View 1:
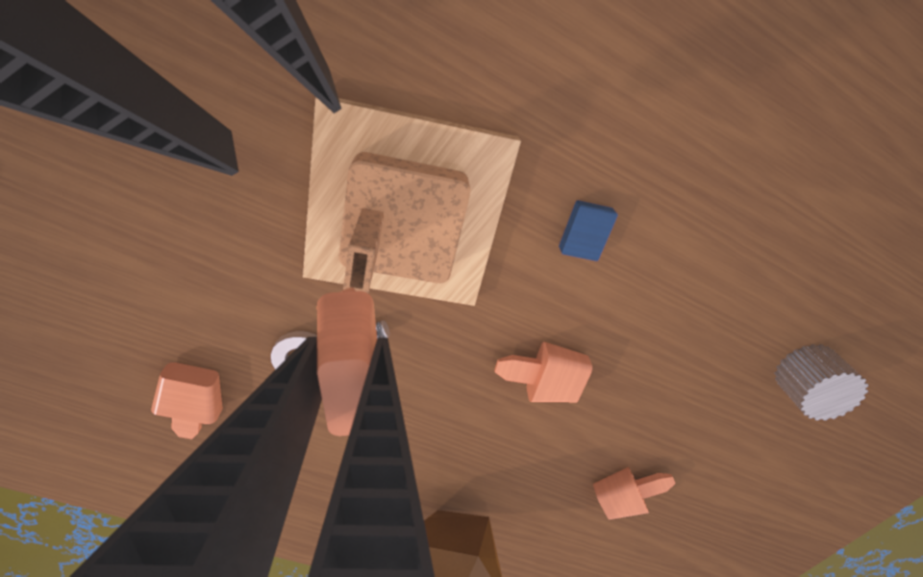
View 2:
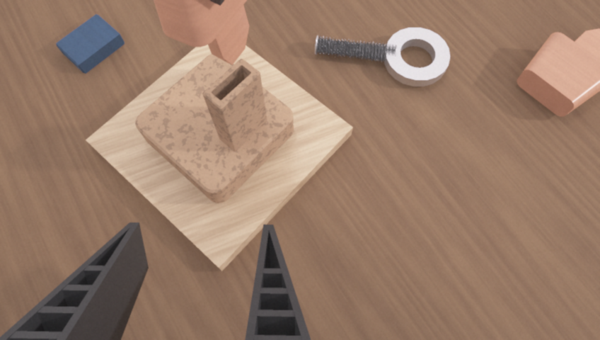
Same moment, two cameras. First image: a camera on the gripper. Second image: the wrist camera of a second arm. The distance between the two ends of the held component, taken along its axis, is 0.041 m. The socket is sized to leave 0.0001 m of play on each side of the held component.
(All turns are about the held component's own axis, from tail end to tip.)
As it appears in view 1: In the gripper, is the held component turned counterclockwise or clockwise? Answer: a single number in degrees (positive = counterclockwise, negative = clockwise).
0
